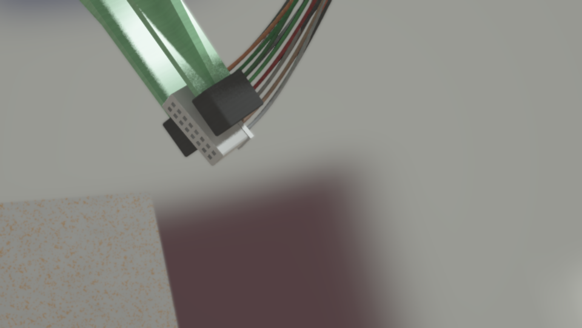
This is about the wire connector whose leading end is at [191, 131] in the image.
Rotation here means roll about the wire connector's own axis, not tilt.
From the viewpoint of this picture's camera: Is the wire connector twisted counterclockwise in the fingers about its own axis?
Yes
